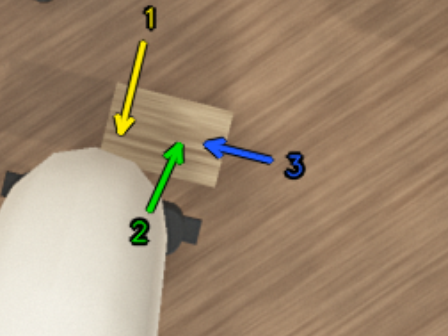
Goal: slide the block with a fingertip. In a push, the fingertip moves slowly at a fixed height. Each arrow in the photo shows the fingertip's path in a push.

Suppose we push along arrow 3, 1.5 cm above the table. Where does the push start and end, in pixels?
From [269, 160] to [207, 144]

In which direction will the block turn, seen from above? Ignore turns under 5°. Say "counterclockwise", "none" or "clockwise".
none
